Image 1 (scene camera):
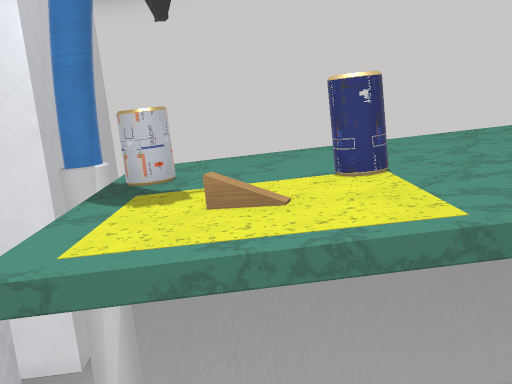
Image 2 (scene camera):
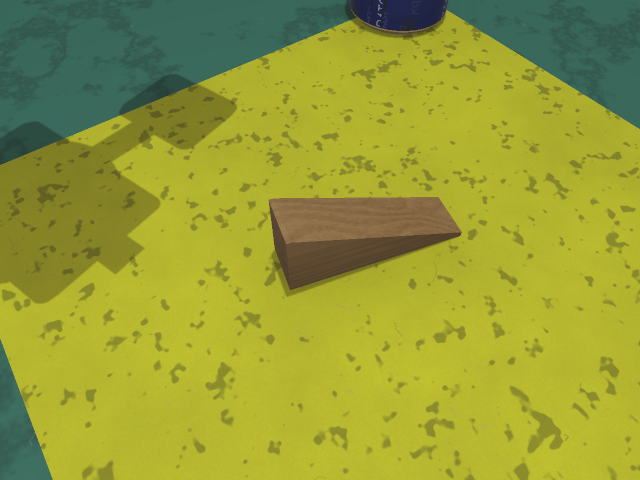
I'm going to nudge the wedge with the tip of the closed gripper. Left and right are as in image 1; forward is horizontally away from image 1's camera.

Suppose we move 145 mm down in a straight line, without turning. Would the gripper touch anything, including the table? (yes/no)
no
